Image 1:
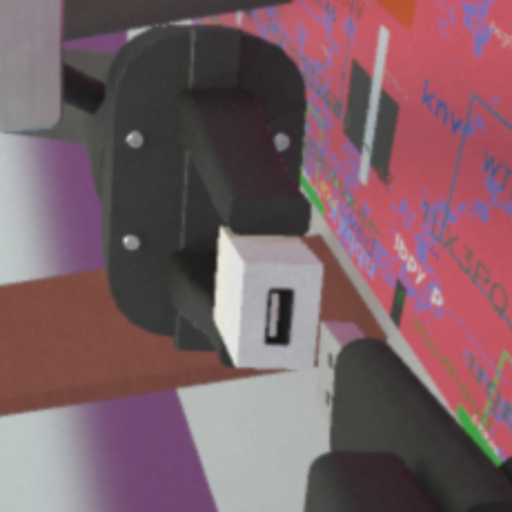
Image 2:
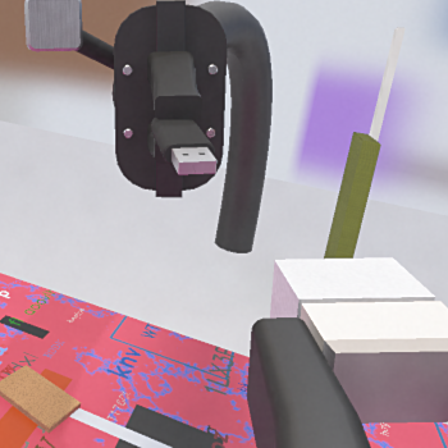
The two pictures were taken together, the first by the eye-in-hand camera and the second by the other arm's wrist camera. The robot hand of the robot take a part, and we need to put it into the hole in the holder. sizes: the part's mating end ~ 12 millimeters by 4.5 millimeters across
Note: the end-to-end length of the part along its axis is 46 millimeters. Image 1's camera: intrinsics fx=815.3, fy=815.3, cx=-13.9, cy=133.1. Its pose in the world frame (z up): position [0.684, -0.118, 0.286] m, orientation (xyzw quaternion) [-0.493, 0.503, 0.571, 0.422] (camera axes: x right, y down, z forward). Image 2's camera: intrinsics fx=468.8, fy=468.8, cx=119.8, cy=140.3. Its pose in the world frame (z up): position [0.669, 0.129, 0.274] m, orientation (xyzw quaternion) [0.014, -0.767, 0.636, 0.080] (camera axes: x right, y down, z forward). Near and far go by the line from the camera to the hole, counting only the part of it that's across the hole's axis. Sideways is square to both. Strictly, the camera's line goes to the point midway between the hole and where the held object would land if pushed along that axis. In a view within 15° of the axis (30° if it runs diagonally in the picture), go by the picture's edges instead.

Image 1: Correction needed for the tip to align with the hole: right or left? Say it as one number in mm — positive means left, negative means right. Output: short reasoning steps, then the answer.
Tip at [334, 362], hole at [279, 317]
Gap along the axis ≈ 54.2 mm
Pushed straight in, it lands at [243, 233]
Its miss has a component of 41.9 px left
Scale that way ≈ 4.95 px/mm
Offset = 41.9 / 4.95 = 8.5 mm
So: -8.5

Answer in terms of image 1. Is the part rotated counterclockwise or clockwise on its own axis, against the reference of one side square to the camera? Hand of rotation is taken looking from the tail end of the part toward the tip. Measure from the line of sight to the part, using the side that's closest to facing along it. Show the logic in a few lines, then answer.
Across its tip, its midline runs from [317, 361] to [351, 363]
Square to the camera, that would run from [320, 370] to [349, 354]
So it's rolled about 36° clockwise
So: Clockwise

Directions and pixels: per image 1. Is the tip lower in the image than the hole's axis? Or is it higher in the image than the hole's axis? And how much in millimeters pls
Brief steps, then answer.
Tip at [334, 362], hole at [279, 317]
Gap along the axis ≈ 54.2 mm
Pushed straight in, it lands at [243, 233]
Its miss has a component of 83.0 px up in the image
Scale that way ≈ 4.56 px/mm
Offset = 83.0 / 4.56 = 18.2 mm
So: Higher, 18.2 mm

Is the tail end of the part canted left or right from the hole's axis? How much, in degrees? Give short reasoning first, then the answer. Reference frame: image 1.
Tip at [334, 362]
20 mm back along its center line: [384, 435]
If it were straight, that would be at [393, 446]
The difference has a component of 10.3 px left
At about 8.93 px/mm, that's 10.3 / 8.93 = 1.2 mm
Its tail end leans asin(1.2 / 20) = 3° that way, so its tip points right
So: Left, 3°

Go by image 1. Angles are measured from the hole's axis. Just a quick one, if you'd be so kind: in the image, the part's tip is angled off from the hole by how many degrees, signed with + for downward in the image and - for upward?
+4°

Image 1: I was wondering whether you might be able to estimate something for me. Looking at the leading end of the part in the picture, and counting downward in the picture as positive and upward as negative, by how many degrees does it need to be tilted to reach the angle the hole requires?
-4°
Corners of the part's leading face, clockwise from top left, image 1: [320, 320], [354, 322], [348, 403], [315, 401]
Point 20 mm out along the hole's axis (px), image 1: [309, 364]
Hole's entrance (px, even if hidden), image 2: [329, 293]
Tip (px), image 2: [197, 167]
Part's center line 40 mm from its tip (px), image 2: [174, 128]
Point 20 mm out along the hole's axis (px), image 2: [293, 245]
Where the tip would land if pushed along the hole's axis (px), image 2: [242, 257]
